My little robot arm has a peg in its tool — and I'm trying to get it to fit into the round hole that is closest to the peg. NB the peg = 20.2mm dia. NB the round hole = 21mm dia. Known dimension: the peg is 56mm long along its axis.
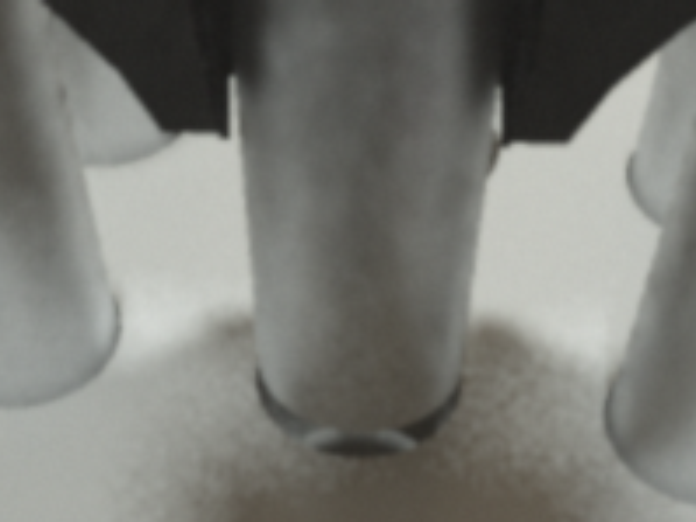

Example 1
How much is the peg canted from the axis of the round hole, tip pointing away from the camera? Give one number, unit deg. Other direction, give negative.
0.0
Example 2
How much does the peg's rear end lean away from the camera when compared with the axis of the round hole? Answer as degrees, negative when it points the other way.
0.0
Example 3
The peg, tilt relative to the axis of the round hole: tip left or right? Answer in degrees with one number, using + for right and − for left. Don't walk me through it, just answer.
0.0
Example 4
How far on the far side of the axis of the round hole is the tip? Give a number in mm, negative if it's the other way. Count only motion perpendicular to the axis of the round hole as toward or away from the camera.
-0.3
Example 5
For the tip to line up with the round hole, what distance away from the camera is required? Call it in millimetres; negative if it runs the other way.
0.3
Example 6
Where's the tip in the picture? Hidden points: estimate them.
(360,352)
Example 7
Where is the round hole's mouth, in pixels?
(359,376)
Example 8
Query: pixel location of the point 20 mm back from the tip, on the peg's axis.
(364,155)
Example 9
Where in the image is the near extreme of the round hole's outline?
(357,457)
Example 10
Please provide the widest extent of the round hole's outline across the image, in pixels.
207 px
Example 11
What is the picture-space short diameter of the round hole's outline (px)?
157 px
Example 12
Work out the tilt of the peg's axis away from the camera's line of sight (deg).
46.8°
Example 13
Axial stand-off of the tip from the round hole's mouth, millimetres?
3.3 mm
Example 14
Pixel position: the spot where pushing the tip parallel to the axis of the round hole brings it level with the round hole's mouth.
(360,378)
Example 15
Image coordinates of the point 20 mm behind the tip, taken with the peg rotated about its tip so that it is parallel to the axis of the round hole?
(364,155)
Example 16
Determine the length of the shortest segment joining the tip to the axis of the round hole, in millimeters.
0.3 mm
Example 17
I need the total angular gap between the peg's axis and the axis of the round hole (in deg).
0.0°
